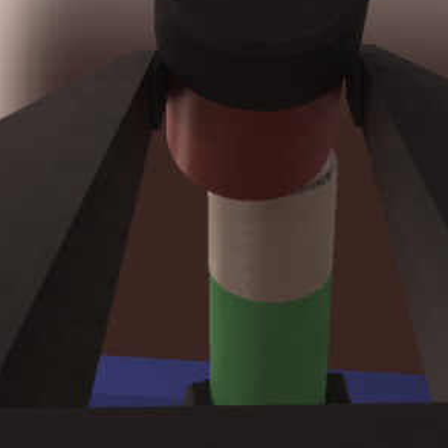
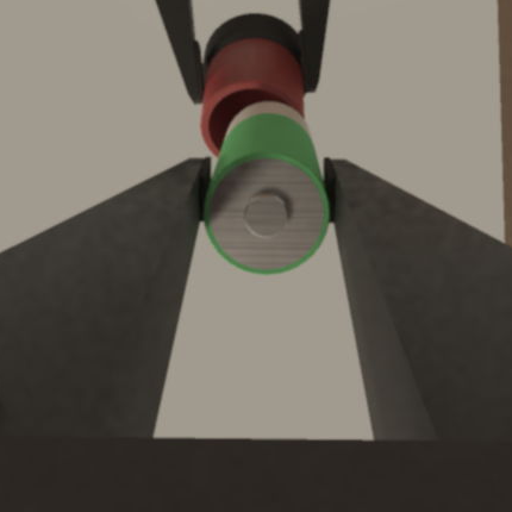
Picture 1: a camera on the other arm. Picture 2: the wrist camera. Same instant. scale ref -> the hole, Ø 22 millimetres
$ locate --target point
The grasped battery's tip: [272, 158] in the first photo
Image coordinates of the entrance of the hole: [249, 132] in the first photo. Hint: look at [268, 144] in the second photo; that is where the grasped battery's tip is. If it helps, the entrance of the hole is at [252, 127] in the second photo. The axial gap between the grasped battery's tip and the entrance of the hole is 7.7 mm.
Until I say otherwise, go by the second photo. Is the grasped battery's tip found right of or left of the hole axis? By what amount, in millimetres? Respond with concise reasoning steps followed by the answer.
Leading end at [268, 144], hole at [252, 127]
Gap along the axis ≈ 7.7 mm
Pushed straight in, it lands at [269, 128]
Its miss has a component of 16.6 px right
Scale that way ≈ 4.04 px/mm
Offset = 16.6 / 4.04 = 4.1 mm
Answer: right, 4.1 mm

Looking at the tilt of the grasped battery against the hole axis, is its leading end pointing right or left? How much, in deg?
right, 1 deg

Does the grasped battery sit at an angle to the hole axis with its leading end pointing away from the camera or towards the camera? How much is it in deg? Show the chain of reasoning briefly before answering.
If it were straight, the grasped battery would be seen about 32° from end-on
It's seen about 9° from end-on
Its back end leans 32 - 9 = 23° towards the camera, so its leading end points away from the camera
Answer: away, 23 deg

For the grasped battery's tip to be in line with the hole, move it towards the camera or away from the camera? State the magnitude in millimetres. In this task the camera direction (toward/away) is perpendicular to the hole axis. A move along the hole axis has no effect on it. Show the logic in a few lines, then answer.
The second photo: leading end at [268, 144], hole at [252, 127]
The first photo: leading end at [272, 158], hole at [249, 132]
Let g be the gap along the axis, d the offset away from the second photo's camera, and s the offset to the right in the second photo
s ≈ 4.1 mm
In the second photo it looks 4.0 mm out along the axis: 0.52 g + 0.85 d - 0.01 s = 4.0
In the first photo it looks 3.9 mm out along the axis: 0.59 g - 0.8 d - 0.15 s = 3.9
Solving: g = 7.7 mm, d = 0.0 mm
Answer: 0.0 mm
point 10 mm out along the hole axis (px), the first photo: [246, 168]
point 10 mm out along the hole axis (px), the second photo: [251, 149]
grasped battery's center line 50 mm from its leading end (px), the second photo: [267, 188]
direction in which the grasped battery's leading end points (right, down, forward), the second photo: [0.01, -0.18, 0.98]
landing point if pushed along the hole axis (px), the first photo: [275, 130]

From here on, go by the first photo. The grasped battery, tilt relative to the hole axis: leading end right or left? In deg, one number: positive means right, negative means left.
-4
